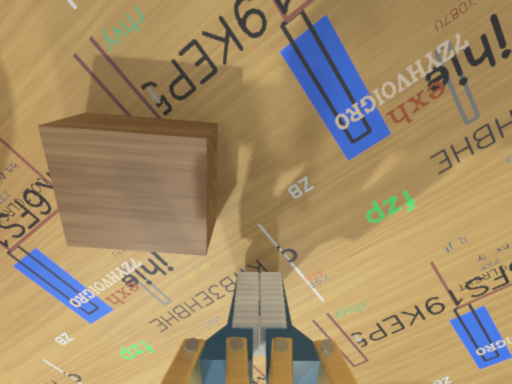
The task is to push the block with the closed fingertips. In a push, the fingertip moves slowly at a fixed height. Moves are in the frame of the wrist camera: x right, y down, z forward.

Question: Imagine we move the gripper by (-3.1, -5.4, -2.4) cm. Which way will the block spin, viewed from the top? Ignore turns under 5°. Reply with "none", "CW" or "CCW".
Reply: CCW
